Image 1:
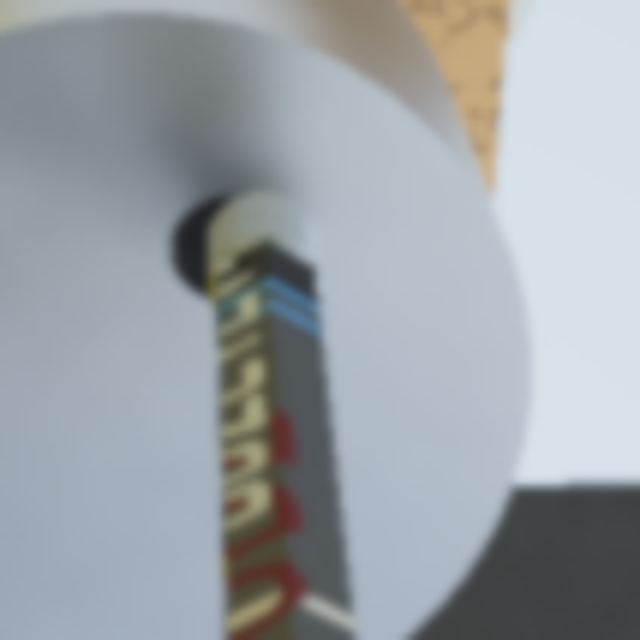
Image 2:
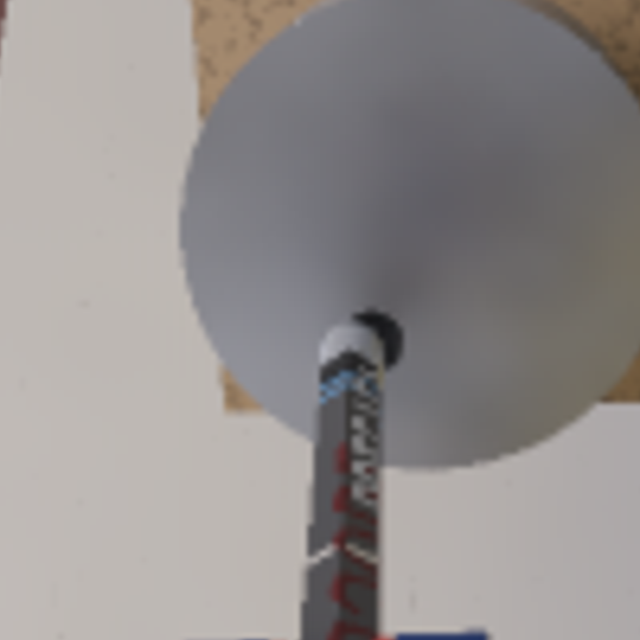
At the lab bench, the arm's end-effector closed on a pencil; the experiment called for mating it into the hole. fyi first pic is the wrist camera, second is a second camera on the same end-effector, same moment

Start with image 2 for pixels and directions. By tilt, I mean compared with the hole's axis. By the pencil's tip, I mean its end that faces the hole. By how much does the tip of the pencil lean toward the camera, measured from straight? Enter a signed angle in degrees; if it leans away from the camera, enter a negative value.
3°
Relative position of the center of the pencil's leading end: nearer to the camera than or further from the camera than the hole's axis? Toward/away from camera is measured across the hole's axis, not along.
further
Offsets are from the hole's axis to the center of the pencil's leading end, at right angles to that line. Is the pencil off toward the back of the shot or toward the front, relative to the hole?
Toward the back
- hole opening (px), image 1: (225, 249)
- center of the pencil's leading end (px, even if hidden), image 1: (261, 240)
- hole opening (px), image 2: (371, 342)
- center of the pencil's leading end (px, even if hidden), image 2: (351, 349)
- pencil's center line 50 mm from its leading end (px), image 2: (346, 488)
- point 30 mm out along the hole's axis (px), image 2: (356, 403)
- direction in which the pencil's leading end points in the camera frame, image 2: [0.02, -0.39, 0.92]
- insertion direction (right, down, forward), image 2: [0.09, -0.33, 0.94]
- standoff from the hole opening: 1 mm
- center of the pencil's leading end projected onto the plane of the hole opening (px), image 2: (351, 348)
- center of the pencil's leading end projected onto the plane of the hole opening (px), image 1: (261, 238)
